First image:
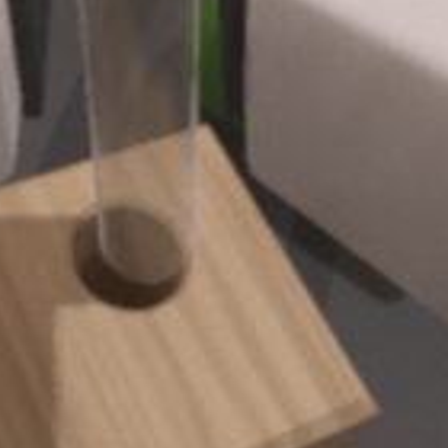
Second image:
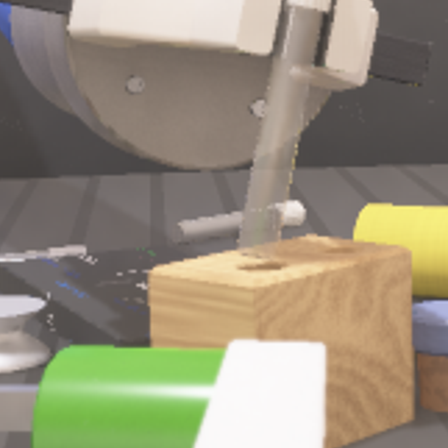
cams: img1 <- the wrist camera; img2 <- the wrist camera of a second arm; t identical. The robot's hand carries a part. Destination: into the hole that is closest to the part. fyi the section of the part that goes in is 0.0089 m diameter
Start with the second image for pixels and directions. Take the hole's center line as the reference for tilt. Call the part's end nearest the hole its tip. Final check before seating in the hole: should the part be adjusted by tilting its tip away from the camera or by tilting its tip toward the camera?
It should be adjusted by tilting its tip 5° away from the camera.

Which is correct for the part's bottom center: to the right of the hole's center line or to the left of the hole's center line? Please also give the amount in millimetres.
Left, 1.3 mm

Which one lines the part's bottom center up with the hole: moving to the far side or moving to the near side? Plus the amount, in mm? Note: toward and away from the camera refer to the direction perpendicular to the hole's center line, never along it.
Far side, 0.4 mm

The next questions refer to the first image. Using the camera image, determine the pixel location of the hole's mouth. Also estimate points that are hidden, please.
(129, 253)

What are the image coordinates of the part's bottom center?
(148, 243)

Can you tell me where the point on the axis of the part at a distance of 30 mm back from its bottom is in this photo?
(139, 27)

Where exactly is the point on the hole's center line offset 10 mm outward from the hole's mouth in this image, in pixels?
(151, 193)

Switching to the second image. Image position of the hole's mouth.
(262, 266)

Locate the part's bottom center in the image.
(255, 256)

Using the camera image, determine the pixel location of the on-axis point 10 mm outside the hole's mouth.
(260, 221)

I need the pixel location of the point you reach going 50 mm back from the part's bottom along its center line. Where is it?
(298, 34)

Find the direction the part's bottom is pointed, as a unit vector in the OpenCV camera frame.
[-0.19, 0.97, 0.14]

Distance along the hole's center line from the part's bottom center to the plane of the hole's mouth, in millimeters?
2.3 mm

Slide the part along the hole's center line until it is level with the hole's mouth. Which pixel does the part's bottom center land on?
(256, 266)

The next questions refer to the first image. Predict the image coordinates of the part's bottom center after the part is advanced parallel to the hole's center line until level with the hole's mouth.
(143, 256)

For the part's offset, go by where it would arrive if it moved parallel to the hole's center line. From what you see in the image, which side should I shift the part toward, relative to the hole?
The left
